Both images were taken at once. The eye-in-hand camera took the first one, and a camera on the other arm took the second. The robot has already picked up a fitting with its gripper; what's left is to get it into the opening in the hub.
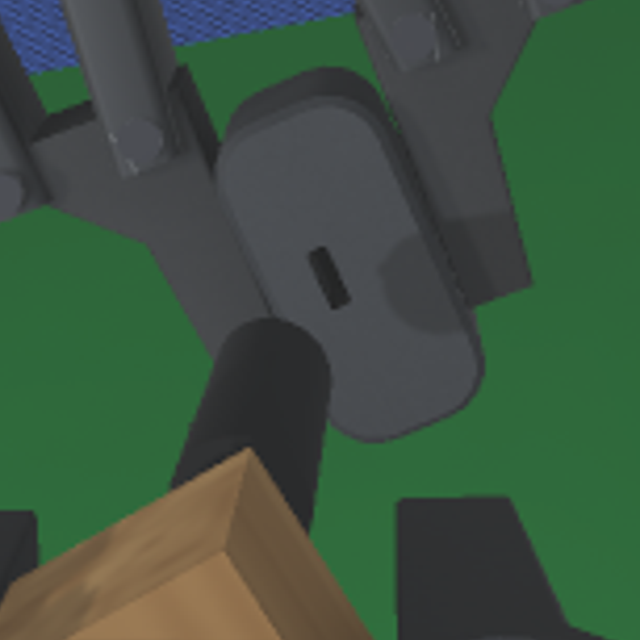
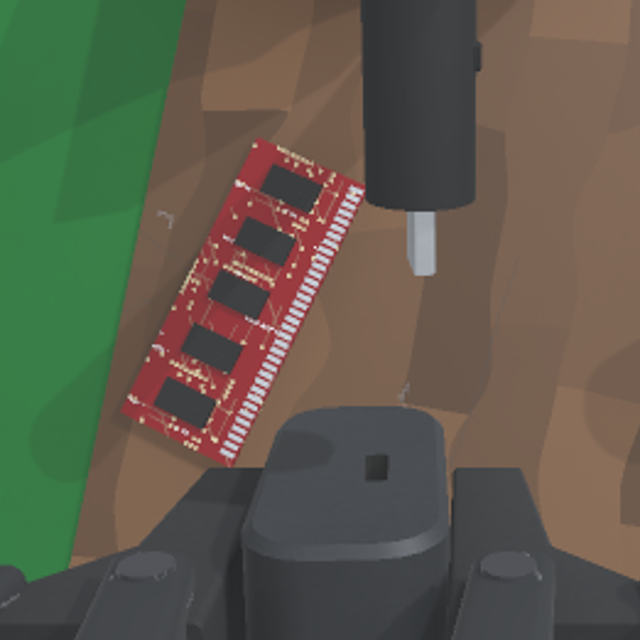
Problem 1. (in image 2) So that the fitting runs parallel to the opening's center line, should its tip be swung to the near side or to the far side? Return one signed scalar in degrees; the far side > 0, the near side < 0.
-4
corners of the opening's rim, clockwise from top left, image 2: (366, 454), (389, 454), (387, 480), (362, 481)
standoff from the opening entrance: 20.0 mm
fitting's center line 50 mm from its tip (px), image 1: (226, 564)
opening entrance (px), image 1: (328, 278)
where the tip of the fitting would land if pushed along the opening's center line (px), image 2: (422, 469)
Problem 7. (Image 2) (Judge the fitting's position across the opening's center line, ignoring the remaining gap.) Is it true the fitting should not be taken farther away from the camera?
No
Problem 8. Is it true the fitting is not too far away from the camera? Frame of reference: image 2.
Yes
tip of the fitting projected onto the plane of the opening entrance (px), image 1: (285, 289)
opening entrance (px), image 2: (376, 467)
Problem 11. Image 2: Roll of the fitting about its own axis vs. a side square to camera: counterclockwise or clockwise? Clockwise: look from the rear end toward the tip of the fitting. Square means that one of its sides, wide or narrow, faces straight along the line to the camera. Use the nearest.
counterclockwise
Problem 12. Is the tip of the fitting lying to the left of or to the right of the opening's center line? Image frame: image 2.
right
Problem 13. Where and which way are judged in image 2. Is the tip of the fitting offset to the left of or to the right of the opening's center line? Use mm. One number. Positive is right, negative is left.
4.5
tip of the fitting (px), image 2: (420, 266)
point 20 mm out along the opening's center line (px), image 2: (372, 265)
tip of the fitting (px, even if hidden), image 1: (278, 356)
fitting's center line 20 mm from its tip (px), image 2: (419, 45)
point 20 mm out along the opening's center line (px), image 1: (326, 343)
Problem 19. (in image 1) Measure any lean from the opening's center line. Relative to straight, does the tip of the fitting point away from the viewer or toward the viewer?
away
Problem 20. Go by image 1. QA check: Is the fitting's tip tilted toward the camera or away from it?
The tip is tilted 4° away from the camera.
